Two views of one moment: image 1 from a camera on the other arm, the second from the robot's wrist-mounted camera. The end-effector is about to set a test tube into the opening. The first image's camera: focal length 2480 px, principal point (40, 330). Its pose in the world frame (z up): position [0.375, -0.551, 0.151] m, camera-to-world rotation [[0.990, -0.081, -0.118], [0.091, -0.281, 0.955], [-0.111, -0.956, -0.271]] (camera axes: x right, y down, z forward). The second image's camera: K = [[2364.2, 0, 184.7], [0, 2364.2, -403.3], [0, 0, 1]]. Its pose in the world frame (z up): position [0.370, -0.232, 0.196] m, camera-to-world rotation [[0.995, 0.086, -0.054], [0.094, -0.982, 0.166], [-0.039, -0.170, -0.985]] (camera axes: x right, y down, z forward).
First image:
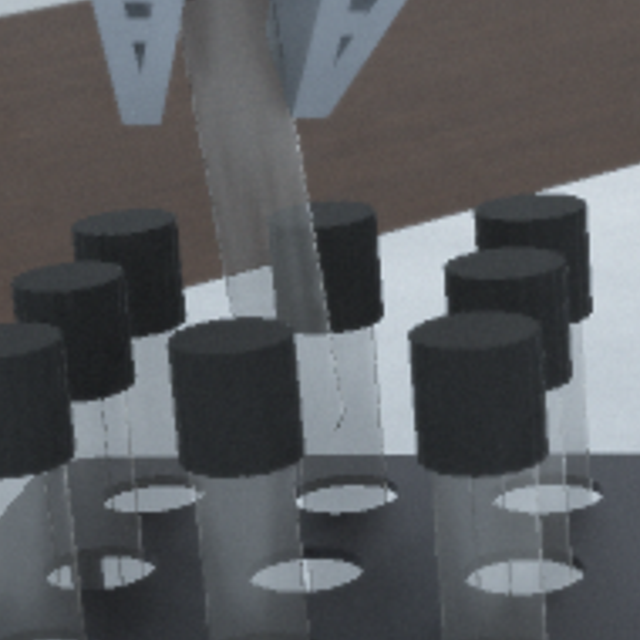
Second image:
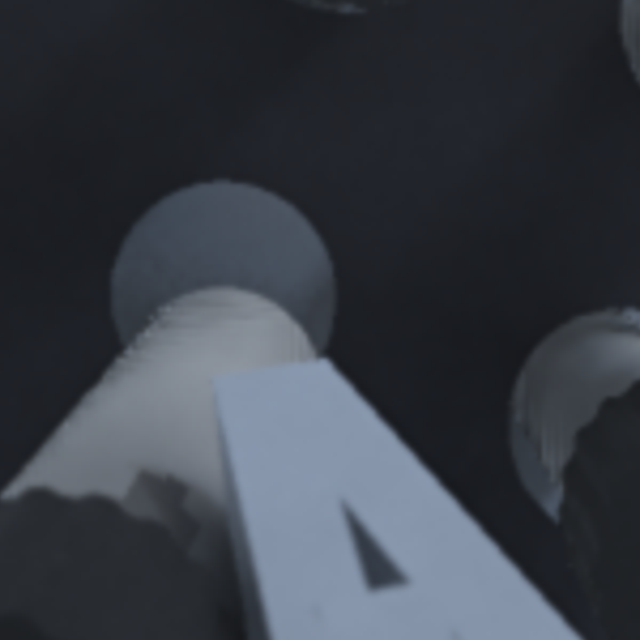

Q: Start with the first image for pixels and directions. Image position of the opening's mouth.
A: (306, 569)

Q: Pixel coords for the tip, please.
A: (299, 426)

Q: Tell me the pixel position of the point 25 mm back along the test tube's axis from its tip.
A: (266, 237)

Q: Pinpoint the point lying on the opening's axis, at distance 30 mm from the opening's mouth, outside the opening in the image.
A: (286, 346)

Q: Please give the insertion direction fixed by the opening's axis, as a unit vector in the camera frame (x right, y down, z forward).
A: [0.11, 0.96, 0.27]

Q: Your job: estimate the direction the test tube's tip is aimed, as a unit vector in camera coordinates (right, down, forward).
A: [0.19, 0.93, 0.30]

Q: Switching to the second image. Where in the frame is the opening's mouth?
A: (223, 298)

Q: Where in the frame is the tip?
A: (224, 388)

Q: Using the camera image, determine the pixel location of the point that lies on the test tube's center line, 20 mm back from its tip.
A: (181, 465)

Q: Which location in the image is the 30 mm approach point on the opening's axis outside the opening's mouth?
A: (210, 364)

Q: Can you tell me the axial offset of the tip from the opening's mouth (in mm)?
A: 20.2 mm

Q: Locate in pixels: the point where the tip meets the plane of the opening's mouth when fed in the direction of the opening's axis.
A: (231, 340)

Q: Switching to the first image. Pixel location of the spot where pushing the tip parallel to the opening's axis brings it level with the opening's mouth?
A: (312, 576)

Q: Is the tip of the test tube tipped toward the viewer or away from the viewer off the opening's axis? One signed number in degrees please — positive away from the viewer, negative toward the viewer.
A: 2

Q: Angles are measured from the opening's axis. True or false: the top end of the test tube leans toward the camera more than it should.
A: True

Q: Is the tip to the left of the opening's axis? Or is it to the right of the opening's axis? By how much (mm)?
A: Right, 0.8 mm

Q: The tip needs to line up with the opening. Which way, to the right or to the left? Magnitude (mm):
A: Left, 0.8 mm

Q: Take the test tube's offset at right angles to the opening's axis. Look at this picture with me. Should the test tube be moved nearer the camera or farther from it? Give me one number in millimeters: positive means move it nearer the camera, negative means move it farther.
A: -2.7 mm

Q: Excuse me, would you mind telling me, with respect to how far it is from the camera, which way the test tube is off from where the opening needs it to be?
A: Too near the camera

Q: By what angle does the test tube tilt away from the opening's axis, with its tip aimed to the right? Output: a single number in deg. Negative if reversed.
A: 5

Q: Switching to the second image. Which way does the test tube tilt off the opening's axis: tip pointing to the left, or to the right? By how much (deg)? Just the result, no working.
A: Right, 5°

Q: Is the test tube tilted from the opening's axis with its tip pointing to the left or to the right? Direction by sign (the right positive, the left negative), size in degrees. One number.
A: 5
